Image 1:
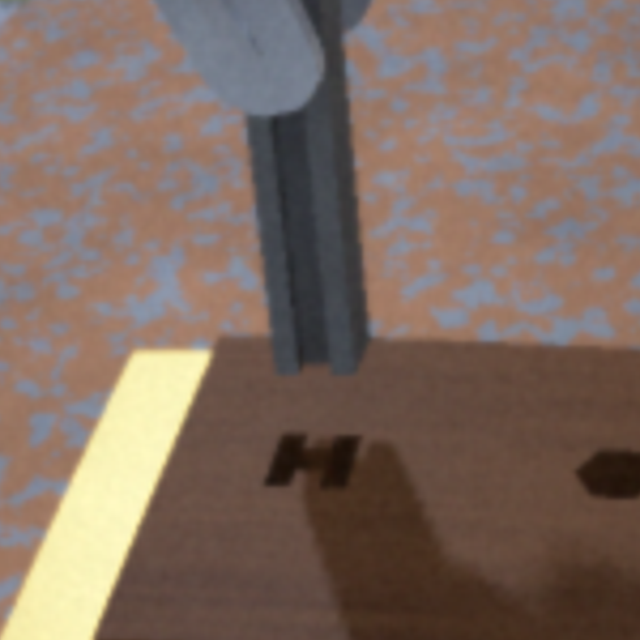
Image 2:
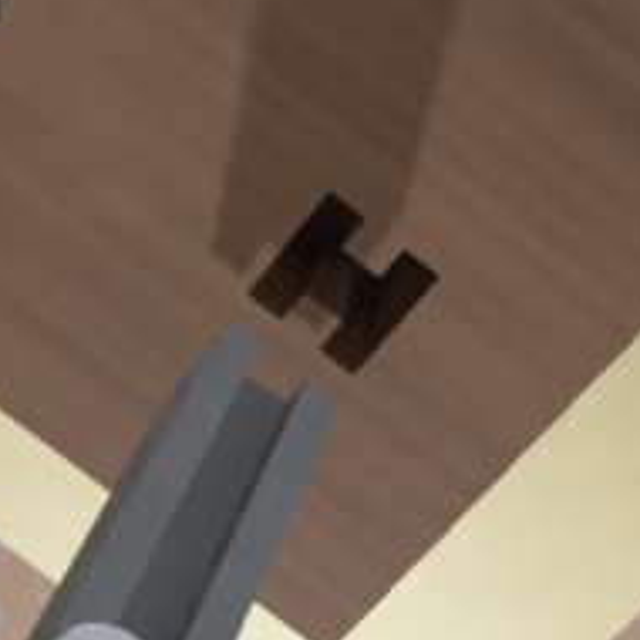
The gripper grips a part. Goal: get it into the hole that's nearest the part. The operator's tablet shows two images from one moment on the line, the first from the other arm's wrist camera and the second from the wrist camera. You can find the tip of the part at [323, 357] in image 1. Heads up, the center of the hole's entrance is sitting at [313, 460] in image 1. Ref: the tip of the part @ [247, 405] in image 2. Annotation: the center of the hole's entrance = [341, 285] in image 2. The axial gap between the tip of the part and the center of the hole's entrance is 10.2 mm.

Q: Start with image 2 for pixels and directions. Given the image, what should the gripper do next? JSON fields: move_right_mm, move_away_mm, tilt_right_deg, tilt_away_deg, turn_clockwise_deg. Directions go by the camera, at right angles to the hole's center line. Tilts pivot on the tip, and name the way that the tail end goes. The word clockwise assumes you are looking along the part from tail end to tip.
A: {"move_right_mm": 2.8, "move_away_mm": -7.6, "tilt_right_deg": 1, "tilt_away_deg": -10, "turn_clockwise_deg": 2}
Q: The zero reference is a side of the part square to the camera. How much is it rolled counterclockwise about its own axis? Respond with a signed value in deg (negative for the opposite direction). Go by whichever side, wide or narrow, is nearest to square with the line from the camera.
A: -11
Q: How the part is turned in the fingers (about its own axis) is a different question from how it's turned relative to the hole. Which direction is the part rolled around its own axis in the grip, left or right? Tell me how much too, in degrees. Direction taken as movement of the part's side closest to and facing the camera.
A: left, 11°
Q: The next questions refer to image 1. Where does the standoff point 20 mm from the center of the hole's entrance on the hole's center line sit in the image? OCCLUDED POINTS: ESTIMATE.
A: [294, 330]
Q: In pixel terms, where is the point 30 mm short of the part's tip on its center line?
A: [300, 132]
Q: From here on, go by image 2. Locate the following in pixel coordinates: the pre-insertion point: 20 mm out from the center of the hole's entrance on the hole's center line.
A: [300, 384]
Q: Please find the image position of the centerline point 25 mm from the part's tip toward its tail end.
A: [145, 607]
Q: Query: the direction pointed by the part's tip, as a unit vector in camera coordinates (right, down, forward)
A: [0.33, -0.57, 0.75]
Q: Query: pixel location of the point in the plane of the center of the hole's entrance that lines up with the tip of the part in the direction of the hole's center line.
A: [271, 355]
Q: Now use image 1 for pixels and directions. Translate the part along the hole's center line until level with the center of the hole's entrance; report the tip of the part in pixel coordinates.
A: [332, 421]
